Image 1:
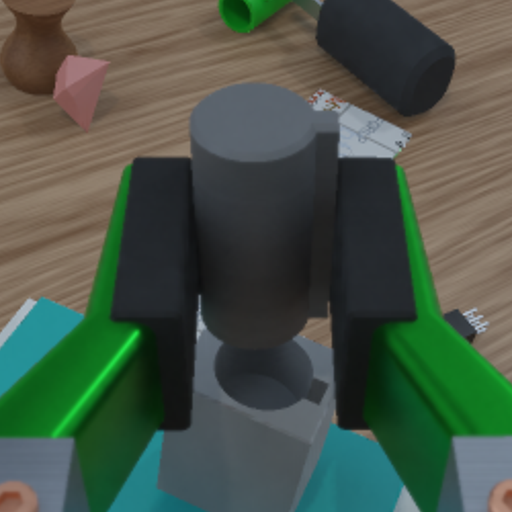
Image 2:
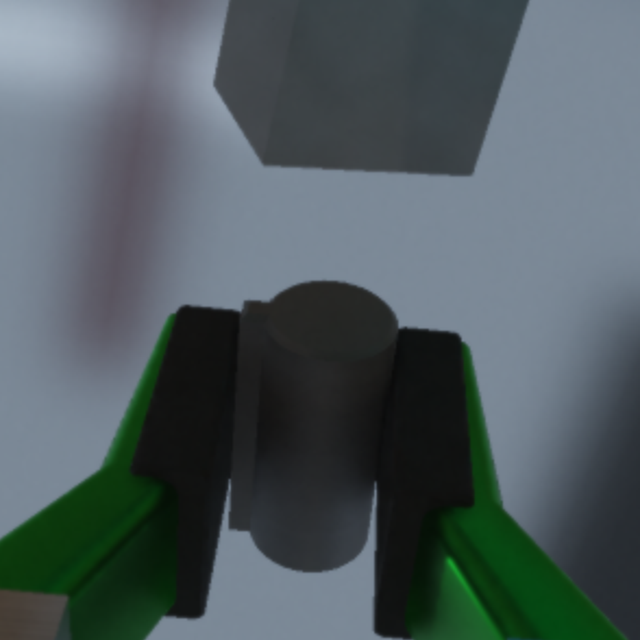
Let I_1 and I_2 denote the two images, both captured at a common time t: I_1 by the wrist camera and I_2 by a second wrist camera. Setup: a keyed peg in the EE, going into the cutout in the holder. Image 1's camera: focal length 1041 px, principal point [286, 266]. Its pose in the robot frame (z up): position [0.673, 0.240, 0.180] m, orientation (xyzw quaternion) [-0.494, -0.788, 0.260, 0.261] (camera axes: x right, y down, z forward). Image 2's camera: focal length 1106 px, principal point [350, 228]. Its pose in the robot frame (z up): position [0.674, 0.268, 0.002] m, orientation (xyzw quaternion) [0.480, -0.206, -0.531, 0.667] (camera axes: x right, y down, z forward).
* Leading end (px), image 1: [255, 311]
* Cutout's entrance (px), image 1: [263, 368]
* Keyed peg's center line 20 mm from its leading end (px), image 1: [254, 205]
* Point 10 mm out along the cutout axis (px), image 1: [273, 329]
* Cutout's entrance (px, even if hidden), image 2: [339, 132]
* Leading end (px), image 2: [331, 314]
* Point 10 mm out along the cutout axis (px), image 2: [318, 212]
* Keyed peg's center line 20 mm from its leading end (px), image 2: [317, 447]
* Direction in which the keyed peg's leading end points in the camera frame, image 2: [0.10, -0.86, -0.51]
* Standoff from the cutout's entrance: 19.7 mm
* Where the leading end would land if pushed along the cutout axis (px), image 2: [374, 159]
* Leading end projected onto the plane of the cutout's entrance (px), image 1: [238, 392]
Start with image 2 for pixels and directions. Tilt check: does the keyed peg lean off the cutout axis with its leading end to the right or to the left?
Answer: Left
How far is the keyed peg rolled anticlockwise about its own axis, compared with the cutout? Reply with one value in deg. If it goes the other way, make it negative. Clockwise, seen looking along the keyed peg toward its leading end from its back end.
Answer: 23
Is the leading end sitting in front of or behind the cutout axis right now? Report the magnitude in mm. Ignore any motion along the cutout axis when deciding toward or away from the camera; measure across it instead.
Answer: In front, 4.7 mm
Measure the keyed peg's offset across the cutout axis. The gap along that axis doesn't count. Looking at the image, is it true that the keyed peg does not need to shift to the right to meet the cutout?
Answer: Yes
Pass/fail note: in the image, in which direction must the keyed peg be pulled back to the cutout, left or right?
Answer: Left
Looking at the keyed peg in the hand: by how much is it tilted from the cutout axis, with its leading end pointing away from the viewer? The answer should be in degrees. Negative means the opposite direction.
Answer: -4
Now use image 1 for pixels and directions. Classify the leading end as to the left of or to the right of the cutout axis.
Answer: Left
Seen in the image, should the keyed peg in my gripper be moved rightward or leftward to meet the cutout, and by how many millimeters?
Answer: Rightward, 3.1 mm
